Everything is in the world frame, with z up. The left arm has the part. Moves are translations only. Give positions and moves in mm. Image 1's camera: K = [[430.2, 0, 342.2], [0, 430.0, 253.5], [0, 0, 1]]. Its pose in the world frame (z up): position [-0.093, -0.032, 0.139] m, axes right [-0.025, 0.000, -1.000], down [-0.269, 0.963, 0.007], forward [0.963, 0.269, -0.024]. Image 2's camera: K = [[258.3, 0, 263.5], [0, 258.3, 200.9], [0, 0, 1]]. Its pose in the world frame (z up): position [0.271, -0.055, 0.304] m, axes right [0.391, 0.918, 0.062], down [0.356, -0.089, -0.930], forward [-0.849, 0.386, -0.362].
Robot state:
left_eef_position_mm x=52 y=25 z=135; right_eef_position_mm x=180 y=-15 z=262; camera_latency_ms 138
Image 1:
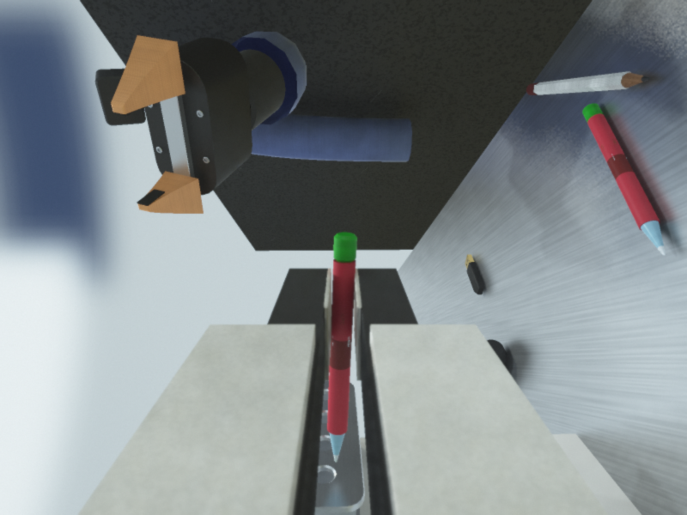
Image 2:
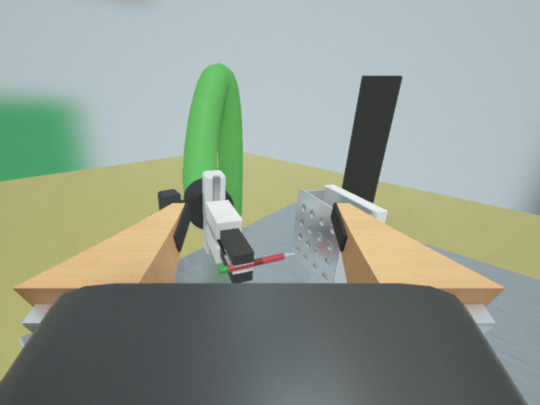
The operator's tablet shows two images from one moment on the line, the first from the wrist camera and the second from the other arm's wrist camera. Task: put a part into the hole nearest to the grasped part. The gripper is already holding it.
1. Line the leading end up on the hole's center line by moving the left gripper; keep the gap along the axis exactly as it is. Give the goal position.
x=51 y=25 z=140
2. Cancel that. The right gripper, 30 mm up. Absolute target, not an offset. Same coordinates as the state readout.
x=180 y=-15 z=292
